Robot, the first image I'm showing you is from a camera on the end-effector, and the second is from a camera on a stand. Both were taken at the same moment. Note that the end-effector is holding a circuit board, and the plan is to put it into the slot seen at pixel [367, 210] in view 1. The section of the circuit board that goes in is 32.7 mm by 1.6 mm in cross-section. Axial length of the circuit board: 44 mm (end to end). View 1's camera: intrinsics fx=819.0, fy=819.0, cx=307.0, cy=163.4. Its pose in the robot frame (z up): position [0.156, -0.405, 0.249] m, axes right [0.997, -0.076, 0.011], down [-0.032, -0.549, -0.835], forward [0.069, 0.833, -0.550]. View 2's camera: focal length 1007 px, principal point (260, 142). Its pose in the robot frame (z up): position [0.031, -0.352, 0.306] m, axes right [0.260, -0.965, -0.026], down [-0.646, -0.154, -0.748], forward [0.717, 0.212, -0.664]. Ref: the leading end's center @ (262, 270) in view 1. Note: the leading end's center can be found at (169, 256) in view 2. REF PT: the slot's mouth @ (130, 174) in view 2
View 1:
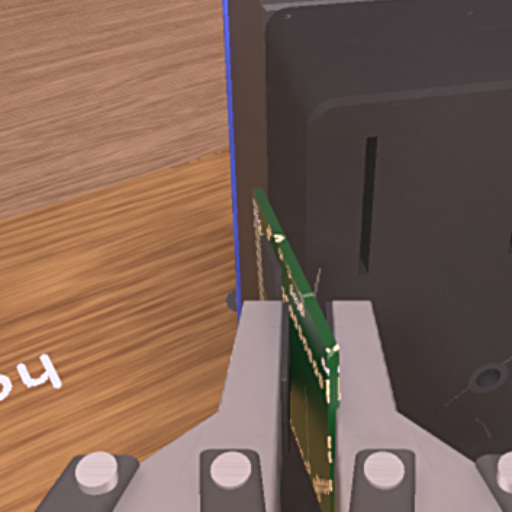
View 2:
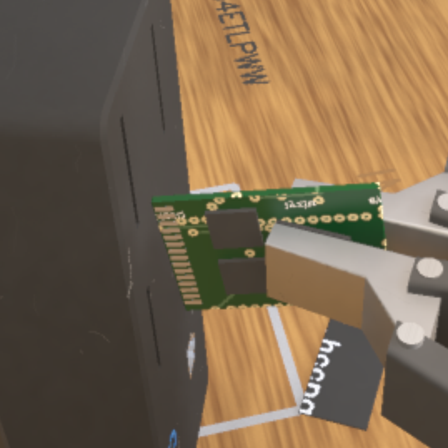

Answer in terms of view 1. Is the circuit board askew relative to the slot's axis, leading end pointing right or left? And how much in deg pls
Left, 5 degrees
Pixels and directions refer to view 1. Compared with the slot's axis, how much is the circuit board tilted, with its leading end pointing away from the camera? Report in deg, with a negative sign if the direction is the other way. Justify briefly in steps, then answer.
Leading end at (262, 270)
30 mm back along its center line: (307, 381)
If it were straight, that would be at (298, 402)
The difference has a component of 15.3 px toward the camera
At about 4.6 px/mm, that's 15.3 / 4.6 = 3.3 mm
Its rear end leans asin(3.3 / 30) = 6° that way, so its leading end points away from the camera
Answer: +6
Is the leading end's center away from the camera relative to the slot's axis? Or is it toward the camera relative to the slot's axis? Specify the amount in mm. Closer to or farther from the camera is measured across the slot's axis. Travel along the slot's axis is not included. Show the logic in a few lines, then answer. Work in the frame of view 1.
View 1: leading end at (262, 270), slot at (367, 210)
View 2: leading end at (169, 256), slot at (130, 174)
Let g be the gap along the axis, d the offset away from view 1's camera, and s the offset to the right in view 1
s ≈ -21.9 mm
In view 1 it looks 1.5 mm out along the axis: 0.65 g + 0.76 d + 0.08 s = 1.5
In view 2 it looks 9.0 mm out along the axis: 0.97 g + 0.2 d + 0.11 s = 9.0
Solving: g = 13.2 mm, d = -7.0 mm
Answer: Toward, 7.0 mm
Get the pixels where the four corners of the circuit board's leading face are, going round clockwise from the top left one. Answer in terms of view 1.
(252, 188), (261, 187), (271, 343), (262, 345)
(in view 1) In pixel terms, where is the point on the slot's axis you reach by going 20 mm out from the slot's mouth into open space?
(399, 277)
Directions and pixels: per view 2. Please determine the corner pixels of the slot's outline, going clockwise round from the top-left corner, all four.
(122, 113), (139, 223), (137, 230), (120, 119)
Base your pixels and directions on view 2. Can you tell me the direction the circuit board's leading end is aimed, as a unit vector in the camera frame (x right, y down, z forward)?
[-0.99, 0.07, 0.16]
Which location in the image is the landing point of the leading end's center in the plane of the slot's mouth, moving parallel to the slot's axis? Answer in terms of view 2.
(106, 252)
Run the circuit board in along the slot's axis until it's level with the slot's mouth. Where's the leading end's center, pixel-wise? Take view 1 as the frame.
(249, 225)
